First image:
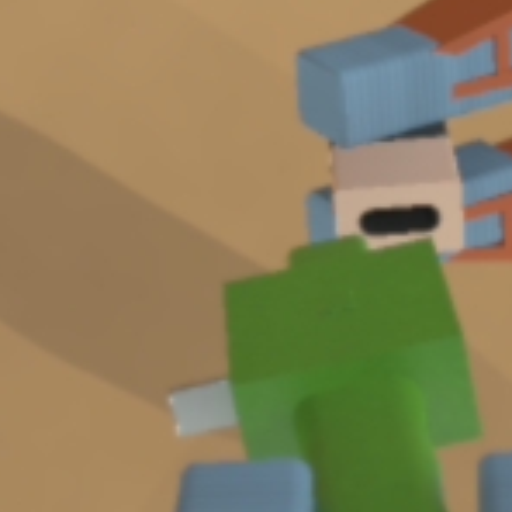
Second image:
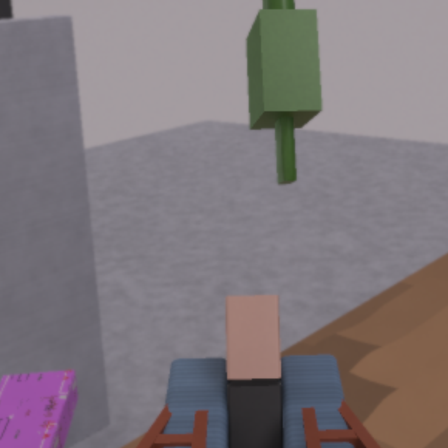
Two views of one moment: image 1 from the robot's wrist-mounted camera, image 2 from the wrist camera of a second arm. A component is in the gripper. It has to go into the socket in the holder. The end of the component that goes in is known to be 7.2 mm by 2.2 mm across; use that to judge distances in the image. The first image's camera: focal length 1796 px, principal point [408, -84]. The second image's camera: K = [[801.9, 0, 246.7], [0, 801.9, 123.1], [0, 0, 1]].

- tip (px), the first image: [326, 251]
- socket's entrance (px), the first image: [399, 220]
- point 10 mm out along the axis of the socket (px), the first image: [407, 268]
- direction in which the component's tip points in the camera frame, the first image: [-0.13, -0.28, 0.95]
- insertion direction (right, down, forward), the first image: [-0.08, -0.27, 0.96]
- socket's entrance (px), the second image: [251, 295]
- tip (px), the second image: [286, 182]
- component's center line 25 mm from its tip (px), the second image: [279, 29]
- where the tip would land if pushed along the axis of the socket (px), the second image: [291, 294]
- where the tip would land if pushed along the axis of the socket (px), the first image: [320, 169]
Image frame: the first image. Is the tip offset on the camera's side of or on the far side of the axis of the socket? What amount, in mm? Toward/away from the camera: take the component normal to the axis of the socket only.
camera's side, 6 mm
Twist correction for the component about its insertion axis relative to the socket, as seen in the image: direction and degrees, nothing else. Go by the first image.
clockwise 7°
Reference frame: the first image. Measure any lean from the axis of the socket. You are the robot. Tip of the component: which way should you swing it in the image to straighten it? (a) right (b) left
a
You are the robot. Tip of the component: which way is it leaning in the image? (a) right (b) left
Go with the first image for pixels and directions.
b
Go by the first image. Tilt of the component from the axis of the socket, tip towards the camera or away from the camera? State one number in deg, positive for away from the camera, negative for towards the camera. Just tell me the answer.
-1
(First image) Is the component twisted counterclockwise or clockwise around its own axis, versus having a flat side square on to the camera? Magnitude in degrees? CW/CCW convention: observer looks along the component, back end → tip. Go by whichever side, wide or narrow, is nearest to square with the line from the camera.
counterclockwise, 1°
